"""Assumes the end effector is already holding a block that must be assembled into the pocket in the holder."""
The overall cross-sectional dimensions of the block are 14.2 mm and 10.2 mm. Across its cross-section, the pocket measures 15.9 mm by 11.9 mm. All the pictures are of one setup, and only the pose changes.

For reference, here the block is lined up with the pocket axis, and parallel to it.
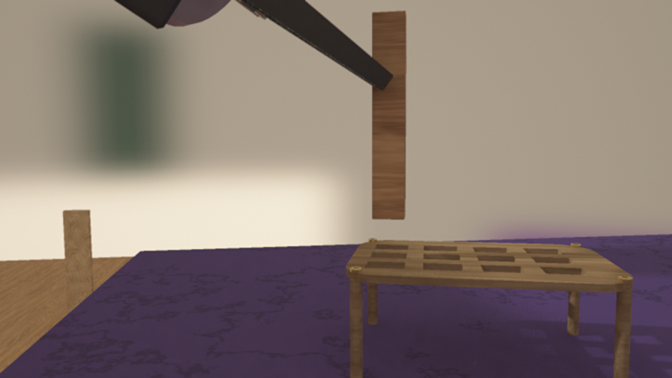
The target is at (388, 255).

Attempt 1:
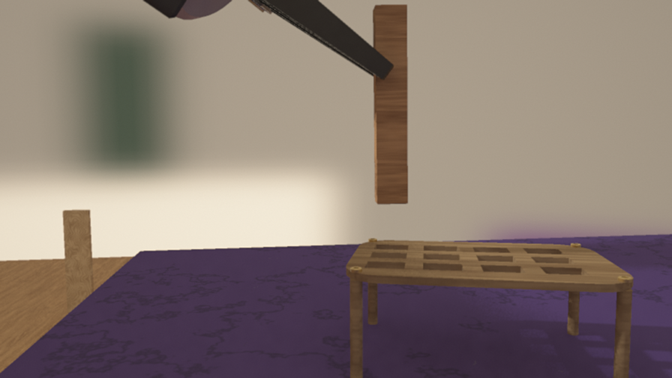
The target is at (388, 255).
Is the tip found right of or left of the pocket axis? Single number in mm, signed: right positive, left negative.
0.9
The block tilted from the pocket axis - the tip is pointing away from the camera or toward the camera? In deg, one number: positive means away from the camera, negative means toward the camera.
2
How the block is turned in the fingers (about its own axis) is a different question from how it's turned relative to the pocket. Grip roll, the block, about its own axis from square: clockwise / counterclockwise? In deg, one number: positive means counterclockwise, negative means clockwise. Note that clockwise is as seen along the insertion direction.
11
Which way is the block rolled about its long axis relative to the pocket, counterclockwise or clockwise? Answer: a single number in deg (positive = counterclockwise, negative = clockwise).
11
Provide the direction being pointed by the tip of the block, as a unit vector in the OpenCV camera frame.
[0.02, 0.99, 0.12]
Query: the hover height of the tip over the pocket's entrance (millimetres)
22.4 mm

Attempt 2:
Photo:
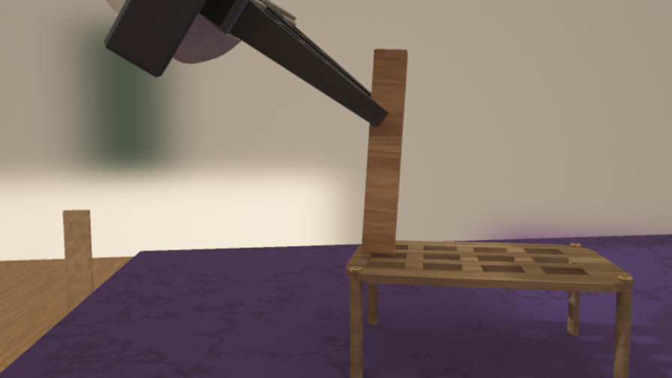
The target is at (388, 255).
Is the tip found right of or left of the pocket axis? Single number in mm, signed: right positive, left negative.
-4.7
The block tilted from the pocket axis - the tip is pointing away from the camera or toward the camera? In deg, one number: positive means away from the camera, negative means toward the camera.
-2
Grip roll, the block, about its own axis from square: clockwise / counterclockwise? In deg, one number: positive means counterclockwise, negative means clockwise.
8
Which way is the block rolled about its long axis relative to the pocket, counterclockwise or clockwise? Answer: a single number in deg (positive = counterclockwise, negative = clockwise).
0
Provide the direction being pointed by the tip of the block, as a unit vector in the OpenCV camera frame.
[-0.06, 1.00, 0.06]
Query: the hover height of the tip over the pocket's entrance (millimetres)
1.7 mm

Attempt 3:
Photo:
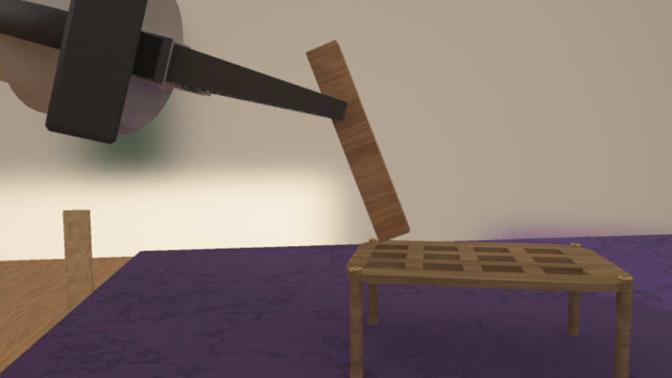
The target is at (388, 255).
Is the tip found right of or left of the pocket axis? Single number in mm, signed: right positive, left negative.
2.8
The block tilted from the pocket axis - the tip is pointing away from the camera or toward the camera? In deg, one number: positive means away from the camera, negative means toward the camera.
-1
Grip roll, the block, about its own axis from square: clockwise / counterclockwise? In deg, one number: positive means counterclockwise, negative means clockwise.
0
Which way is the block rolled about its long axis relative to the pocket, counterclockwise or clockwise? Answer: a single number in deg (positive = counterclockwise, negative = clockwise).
2
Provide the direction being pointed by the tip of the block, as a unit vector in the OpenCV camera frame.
[0.36, 0.93, 0.02]
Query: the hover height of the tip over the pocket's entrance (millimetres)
9.2 mm

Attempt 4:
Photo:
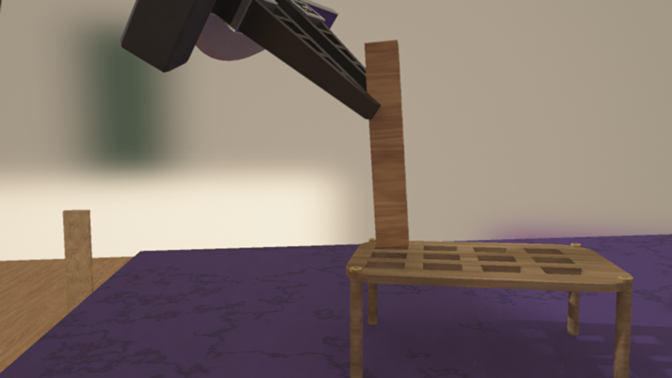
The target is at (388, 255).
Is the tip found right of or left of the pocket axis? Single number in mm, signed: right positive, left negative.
1.9
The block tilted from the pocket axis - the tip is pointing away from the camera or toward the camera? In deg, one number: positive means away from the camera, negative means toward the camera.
0
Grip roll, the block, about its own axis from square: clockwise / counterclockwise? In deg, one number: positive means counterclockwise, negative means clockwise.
25
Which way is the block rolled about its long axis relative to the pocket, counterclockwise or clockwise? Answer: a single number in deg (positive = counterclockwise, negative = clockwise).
0
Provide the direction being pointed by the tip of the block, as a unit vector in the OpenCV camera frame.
[0.06, 1.00, 0.07]
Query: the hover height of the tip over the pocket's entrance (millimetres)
4.7 mm

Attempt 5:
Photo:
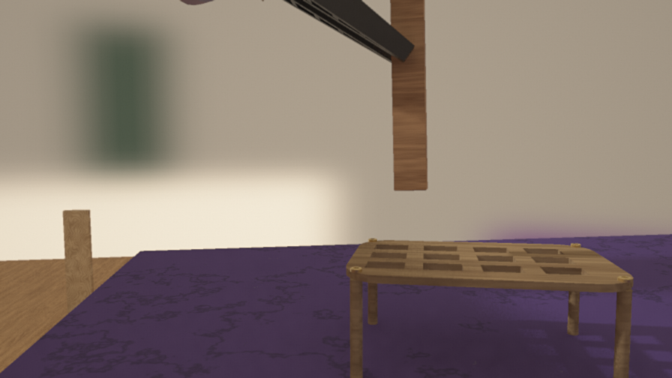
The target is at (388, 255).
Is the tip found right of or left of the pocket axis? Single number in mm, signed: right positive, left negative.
9.8
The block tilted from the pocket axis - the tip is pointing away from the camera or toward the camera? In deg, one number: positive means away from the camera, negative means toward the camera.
-1
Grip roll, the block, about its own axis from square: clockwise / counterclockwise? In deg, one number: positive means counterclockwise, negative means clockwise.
-8
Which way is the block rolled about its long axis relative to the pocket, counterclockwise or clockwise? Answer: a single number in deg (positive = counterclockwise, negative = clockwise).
-3
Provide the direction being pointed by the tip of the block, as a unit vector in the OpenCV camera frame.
[0.03, 1.00, 0.06]
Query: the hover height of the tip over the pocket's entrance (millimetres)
29.2 mm

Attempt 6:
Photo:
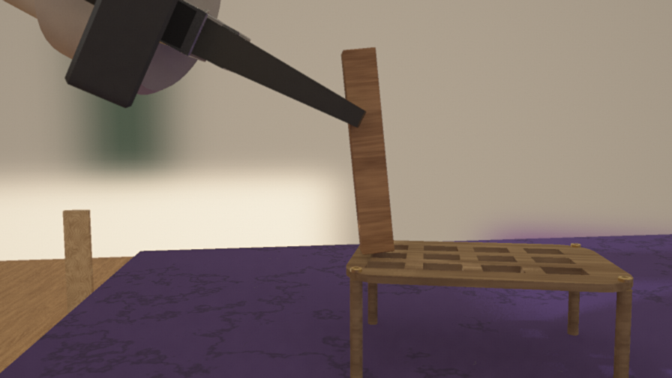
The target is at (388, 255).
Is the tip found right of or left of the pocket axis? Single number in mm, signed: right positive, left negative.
-5.3
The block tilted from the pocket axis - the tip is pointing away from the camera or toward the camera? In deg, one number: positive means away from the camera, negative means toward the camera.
1
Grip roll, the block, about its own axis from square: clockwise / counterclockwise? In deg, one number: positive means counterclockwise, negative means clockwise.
13
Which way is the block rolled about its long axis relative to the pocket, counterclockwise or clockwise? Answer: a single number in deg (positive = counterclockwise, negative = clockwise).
14
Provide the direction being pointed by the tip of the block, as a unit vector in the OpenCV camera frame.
[0.10, 0.99, 0.09]
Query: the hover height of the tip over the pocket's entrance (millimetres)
1.9 mm

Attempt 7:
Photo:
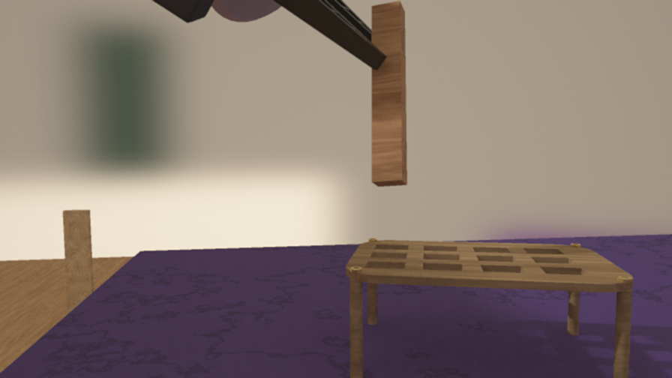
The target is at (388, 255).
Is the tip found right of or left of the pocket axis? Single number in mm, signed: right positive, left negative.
0.2
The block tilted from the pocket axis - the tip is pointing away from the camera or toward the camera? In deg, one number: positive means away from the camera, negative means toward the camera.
-17
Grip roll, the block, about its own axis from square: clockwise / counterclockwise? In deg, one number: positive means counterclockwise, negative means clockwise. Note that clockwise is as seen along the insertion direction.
12
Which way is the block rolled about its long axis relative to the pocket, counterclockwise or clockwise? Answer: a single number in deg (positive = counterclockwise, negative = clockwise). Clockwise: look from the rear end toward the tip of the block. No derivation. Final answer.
-11
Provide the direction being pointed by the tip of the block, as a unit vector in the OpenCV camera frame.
[-0.01, 0.98, -0.20]
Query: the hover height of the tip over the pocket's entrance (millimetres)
31.5 mm
